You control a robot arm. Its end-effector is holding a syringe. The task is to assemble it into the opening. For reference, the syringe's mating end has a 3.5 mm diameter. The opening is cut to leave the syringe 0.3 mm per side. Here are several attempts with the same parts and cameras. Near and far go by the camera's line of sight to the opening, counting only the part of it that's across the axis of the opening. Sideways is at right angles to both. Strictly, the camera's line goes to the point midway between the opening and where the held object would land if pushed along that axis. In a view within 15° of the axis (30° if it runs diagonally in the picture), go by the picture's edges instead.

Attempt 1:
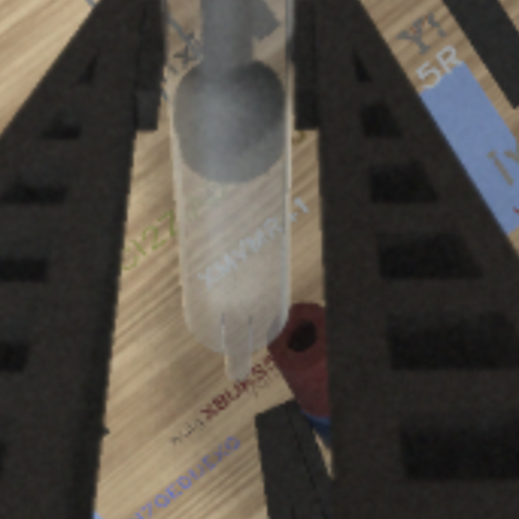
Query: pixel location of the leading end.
(238, 370)
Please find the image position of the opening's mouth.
(301, 335)
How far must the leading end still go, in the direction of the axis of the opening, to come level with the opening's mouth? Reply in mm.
6.6 mm

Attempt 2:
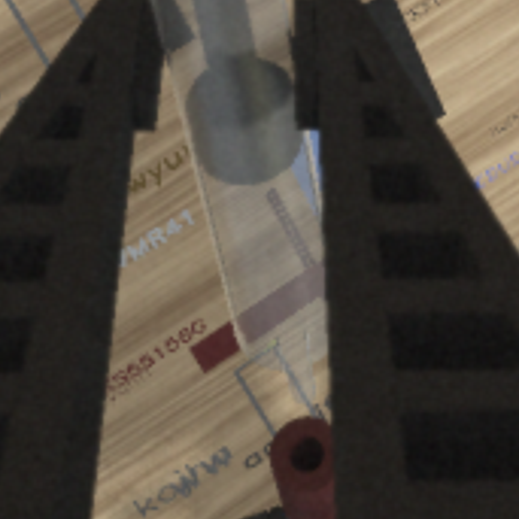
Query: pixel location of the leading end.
(303, 392)
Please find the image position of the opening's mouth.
(306, 453)
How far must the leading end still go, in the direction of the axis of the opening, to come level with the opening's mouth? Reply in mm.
9.1 mm

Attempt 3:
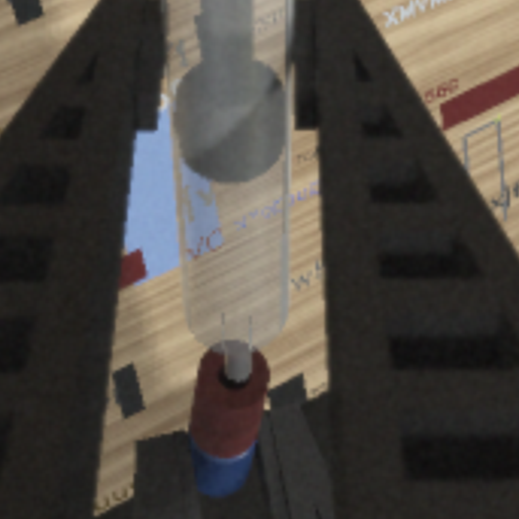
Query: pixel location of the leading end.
(238, 370)
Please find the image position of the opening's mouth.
(233, 373)
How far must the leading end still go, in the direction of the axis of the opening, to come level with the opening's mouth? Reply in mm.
6.3 mm

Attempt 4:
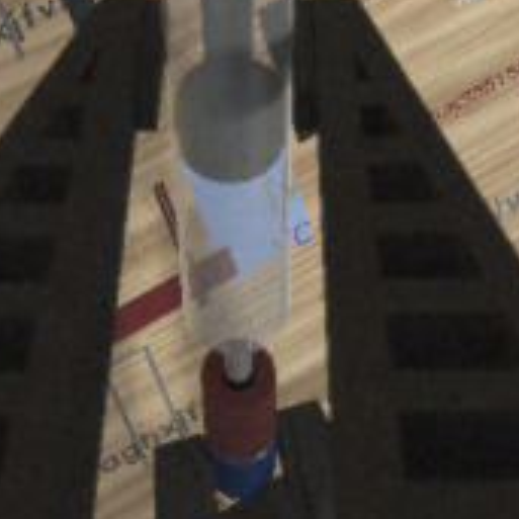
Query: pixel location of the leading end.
(238, 370)
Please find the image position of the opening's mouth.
(238, 373)
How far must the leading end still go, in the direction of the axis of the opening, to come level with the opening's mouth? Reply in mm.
0.8 mm

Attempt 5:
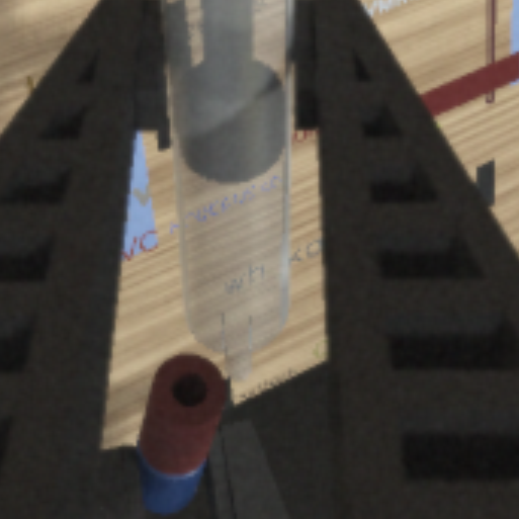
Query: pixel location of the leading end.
(238, 370)
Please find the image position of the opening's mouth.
(189, 389)
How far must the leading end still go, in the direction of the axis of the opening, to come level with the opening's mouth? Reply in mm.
3.1 mm
